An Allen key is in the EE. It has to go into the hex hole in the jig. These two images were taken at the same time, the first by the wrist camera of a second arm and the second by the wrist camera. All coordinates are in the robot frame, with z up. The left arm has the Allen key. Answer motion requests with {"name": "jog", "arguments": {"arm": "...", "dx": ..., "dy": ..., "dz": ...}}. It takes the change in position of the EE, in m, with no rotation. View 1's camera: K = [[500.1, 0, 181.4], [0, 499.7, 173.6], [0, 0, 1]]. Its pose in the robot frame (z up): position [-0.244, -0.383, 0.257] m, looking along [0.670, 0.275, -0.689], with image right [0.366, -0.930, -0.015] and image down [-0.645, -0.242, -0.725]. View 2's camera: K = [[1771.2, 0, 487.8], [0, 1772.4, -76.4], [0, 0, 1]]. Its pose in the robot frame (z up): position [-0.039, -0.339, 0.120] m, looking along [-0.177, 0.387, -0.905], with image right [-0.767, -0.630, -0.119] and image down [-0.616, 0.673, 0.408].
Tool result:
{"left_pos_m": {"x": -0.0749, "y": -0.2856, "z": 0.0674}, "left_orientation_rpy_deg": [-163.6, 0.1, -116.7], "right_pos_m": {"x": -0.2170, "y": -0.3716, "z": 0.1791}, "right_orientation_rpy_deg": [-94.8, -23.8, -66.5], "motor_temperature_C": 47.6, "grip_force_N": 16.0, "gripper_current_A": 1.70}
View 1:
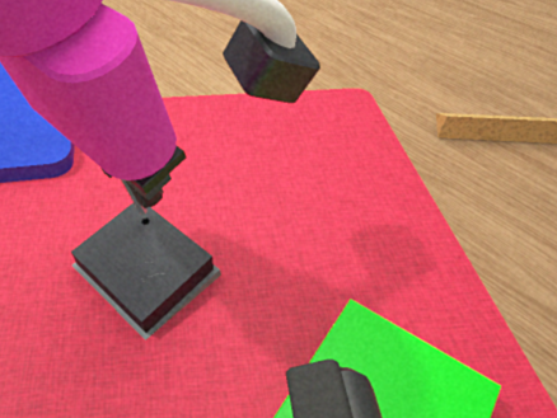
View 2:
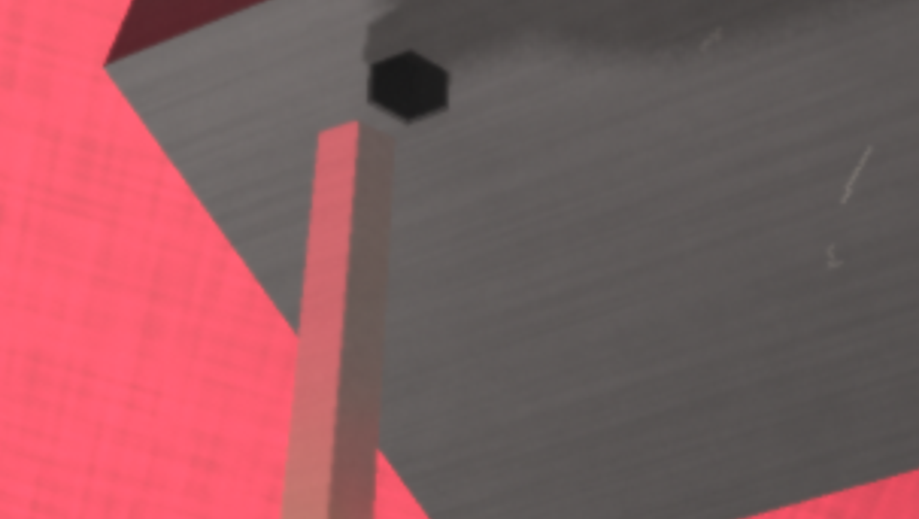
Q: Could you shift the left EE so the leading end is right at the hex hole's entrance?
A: {"name": "jog", "arguments": {"arm": "left", "dx": -0.0013, "dy": -0.0018, "dz": -0.0067}}

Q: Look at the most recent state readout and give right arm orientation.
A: [-94.8, -23.8, -66.5]

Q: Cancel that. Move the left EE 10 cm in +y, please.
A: {"name": "jog", "arguments": {"arm": "left", "dx": 0.0000, "dy": 0.1000, "dz": 0.0000}}
